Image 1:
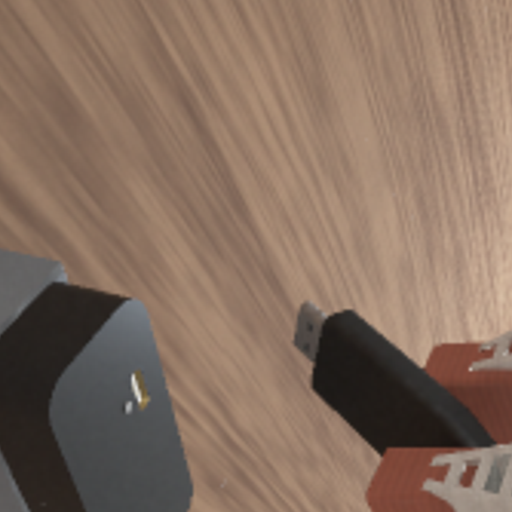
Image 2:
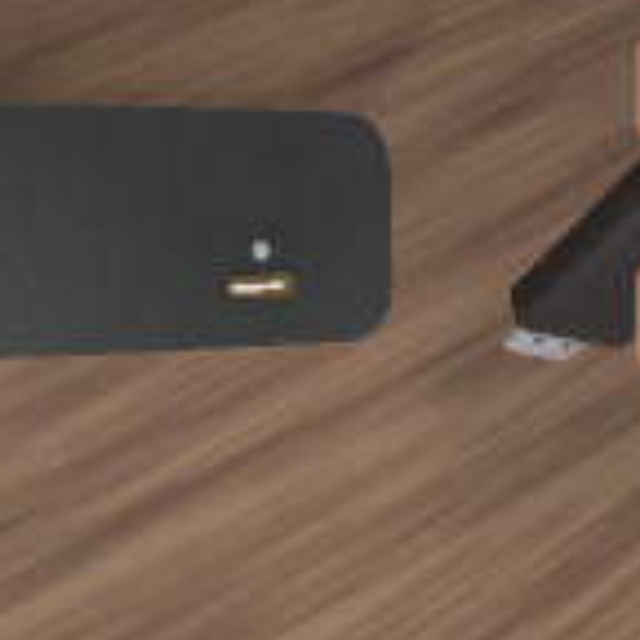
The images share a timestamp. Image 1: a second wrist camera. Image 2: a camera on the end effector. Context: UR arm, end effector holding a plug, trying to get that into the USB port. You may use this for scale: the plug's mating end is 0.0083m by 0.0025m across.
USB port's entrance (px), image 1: (140, 389)
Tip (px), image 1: (301, 323)
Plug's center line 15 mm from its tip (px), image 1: (365, 380)
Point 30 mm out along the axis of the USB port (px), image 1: (296, 436)
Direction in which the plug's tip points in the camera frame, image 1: [-0.51, -0.61, 0.61]
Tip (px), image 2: (535, 346)
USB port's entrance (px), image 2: (260, 287)
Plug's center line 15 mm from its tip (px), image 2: (609, 280)
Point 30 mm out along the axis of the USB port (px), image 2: (388, 292)
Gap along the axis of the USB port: 29.5 mm
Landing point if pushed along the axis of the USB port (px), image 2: (395, 333)
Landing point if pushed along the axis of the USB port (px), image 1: (137, 284)
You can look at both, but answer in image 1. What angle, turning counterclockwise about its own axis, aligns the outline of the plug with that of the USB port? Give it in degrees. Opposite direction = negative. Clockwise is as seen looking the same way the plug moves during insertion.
14
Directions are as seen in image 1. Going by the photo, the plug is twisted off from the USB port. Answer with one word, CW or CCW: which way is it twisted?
CW
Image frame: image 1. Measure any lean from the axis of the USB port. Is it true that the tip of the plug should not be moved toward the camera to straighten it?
No
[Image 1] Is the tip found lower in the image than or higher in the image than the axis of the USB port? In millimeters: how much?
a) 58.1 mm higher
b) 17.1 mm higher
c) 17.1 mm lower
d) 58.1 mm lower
b
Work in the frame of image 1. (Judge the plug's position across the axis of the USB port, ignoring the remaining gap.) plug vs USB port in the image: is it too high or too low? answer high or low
high
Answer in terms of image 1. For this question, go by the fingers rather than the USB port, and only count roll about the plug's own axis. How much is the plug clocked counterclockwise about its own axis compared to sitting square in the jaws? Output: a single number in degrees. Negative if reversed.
-13
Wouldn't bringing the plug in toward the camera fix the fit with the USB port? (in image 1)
No
